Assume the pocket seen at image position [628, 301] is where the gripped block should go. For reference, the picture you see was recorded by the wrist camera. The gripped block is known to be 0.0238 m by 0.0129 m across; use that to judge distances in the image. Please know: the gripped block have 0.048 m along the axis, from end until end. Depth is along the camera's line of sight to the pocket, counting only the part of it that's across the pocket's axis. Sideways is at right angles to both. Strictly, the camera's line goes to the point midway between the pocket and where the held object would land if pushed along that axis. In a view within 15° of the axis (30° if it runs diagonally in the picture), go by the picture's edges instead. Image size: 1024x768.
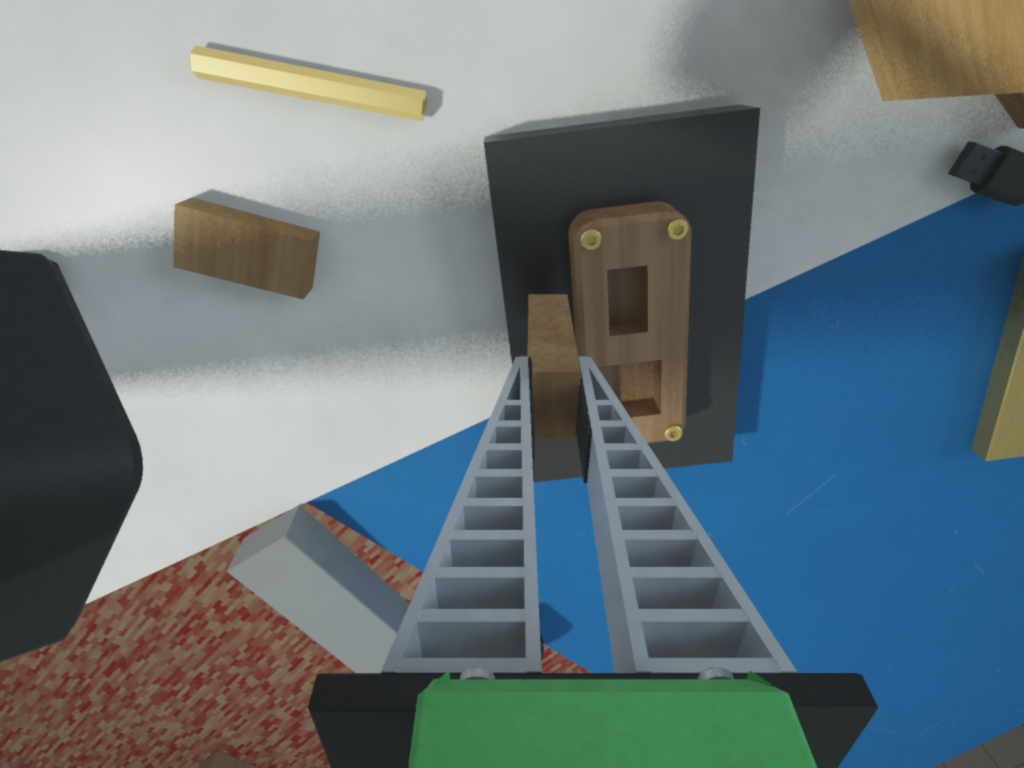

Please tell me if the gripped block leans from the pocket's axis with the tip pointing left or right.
right
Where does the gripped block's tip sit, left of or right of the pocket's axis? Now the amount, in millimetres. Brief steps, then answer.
Tip at (546, 325), pocket at (628, 301)
Gap along the axis ≈ 2.7 mm
Pushed straight in, it lands at (546, 322)
Its miss has a component of 84.0 px left
Scale that way ≈ 2.9 px/mm
Offset = 84.0 / 2.9 = 29.0 mm
So: left, 29.0 mm
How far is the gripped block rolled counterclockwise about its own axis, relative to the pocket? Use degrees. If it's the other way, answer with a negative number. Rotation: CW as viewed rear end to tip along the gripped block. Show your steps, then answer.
Across its tip, its midline runs from (528, 325) to (565, 325)
Matched to the pocket, that would run from (528, 327) to (565, 323)
So it's rolled about 6° clockwise
So: -6
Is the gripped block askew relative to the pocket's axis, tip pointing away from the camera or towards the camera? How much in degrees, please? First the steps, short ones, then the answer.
If it were straight, the gripped block would be seen about 23° from end-on
It's seen about 29° from end-on
Its rear end leans 29 - 23 = 6° away from the camera, so its tip points towards the camera
So: towards, 6°
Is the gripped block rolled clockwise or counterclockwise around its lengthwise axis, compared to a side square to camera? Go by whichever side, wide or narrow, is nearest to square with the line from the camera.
clockwise
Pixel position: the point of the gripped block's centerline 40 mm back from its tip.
(553, 391)
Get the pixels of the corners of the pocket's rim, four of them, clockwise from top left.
(606, 269), (647, 265), (647, 332), (609, 336)
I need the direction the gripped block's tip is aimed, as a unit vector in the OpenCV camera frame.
[0.00, -0.56, 0.83]
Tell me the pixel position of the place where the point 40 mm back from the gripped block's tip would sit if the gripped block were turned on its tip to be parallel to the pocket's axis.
(557, 379)
